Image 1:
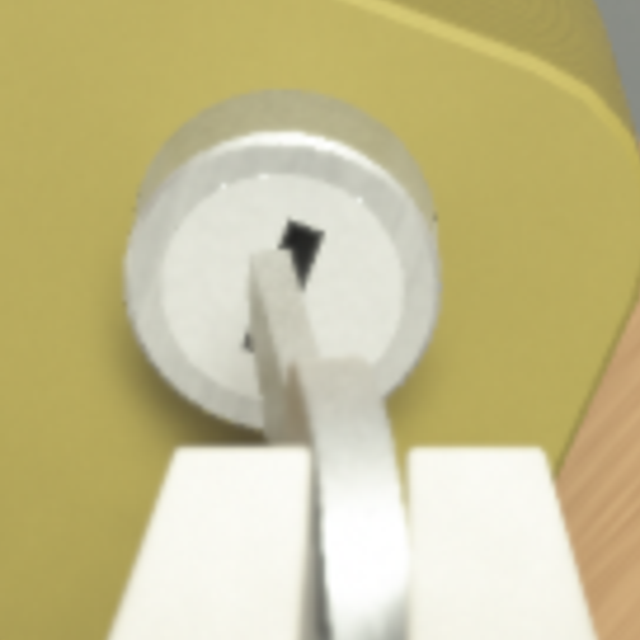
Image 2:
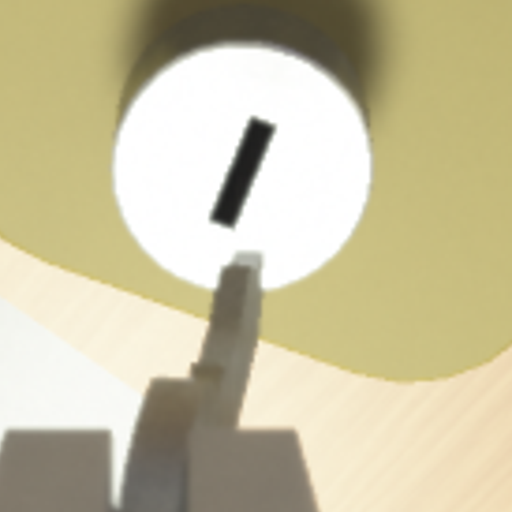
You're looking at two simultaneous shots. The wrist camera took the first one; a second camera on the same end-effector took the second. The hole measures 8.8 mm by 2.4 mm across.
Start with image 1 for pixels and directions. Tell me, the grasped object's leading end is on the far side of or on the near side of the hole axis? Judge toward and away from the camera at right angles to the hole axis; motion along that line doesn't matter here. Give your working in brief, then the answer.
Image 1: leading end at (266, 305), hole at (282, 291)
Image 2: leading end at (249, 265), hole at (242, 173)
Let g be the gap along the axis, d the offset away from image 1's camera, and s the offset to the right in image 1
s ≈ -0.9 mm
In image 1 it looks 0.9 mm out along the axis: 0.38 g + 0.92 d + 0.01 s = 0.9
In image 2 it looks 6.2 mm out along the axis: 0.37 g - 0.92 d - 0.1 s = 6.2
Solving: g = 9.4 mm, d = -2.9 mm
So: near side

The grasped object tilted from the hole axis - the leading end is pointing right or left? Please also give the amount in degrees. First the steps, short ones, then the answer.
Leading end at (266, 305)
30 mm back along its center line: (327, 535)
If it were straight, that would be at (247, 564)
The difference has a component of 77.3 px right
At about 21.91 px/mm, that's 77.3 / 21.91 = 3.5 mm
Its back end leans asin(3.5 / 30) = 7° that way, so its leading end points left
So: left, 7 deg

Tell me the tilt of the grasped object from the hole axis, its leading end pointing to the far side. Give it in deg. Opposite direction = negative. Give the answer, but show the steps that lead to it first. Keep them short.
Leading end at (266, 305)
30 mm back along its center line: (327, 535)
If it were straight, that would be at (247, 564)
The difference has a component of 31.2 px to the near side
At about 19.3 px/mm, that's 31.2 / 19.3 = 1.6 mm
Its back end leans asin(1.6 / 30) = 3° that way, so its leading end points to the far side
So: 3

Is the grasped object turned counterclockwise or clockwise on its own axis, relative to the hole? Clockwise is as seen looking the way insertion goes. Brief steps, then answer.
Across its leading end, its midline runs from (248, 306) to (285, 304)
Matched to the hole, that would run from (249, 300) to (284, 310)
So it's rolled about 21° counterclockwise
So: counterclockwise

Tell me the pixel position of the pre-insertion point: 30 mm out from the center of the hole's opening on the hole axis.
(268, 526)

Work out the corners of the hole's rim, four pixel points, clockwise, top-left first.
(288, 218), (326, 231), (277, 361), (240, 348)

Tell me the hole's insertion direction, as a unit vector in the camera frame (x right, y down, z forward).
[-0.02, -0.56, 0.83]

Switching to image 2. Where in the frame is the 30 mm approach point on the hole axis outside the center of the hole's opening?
(241, 367)

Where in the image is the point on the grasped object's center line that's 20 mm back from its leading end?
(210, 415)

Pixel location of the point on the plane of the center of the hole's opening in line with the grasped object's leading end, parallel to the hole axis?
(249, 212)

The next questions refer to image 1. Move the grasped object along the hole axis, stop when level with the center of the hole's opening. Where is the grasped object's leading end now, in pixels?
(271, 244)
